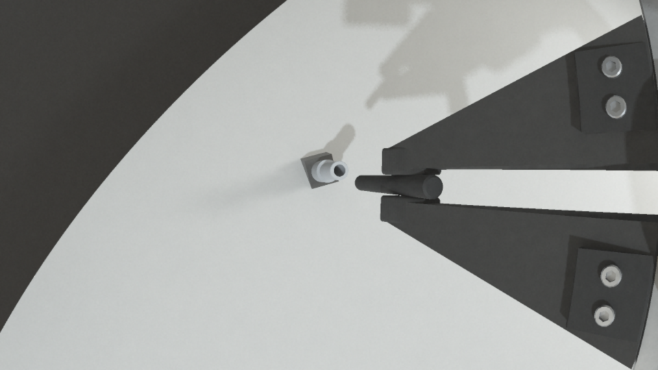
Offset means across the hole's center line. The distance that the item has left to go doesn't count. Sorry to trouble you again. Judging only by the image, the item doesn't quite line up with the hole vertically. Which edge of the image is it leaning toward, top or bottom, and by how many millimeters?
Bottom, 6.2 mm
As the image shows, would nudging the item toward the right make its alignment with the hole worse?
No
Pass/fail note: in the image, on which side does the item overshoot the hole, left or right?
Left
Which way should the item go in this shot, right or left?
It should go right.
